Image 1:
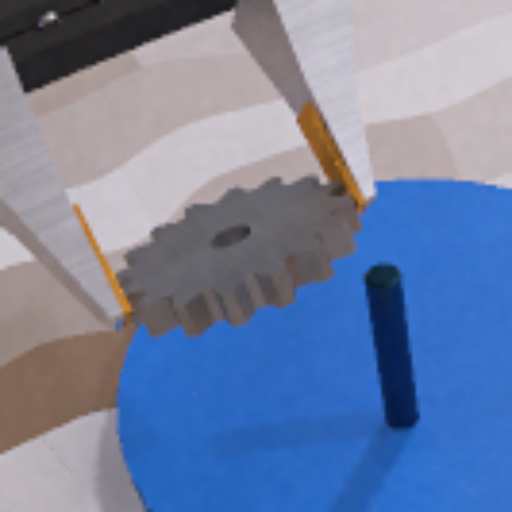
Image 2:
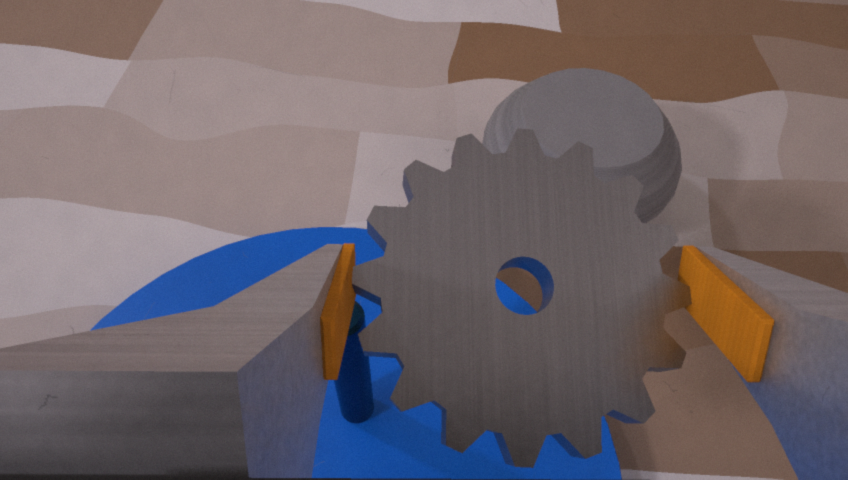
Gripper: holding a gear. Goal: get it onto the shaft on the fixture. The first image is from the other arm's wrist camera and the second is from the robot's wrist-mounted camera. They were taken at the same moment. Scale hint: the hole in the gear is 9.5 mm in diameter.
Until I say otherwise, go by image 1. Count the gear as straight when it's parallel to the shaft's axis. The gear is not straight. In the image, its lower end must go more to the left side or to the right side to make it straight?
left
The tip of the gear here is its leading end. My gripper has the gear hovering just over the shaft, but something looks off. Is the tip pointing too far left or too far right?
Too far right.
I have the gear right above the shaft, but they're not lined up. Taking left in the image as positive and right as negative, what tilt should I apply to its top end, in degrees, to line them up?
-10°
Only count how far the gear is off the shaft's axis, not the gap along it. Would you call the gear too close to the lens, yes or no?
Yes
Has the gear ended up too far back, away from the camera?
No
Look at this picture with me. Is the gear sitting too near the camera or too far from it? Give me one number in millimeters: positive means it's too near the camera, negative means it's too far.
+8 mm
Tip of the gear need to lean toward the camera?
No
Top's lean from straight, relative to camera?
17° away from the camera.
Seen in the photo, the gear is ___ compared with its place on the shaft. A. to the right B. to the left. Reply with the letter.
B
